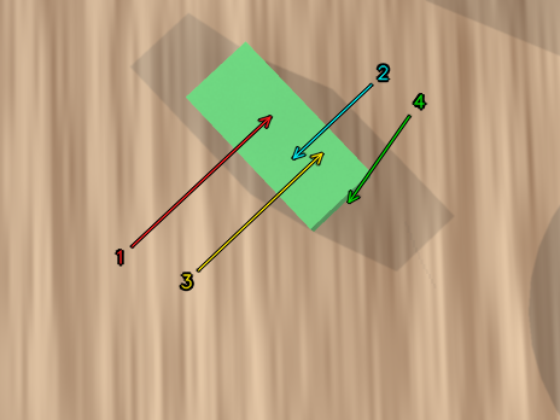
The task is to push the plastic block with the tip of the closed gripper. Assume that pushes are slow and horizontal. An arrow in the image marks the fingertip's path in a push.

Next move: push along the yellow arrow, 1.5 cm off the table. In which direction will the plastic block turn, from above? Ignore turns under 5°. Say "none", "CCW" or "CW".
CCW
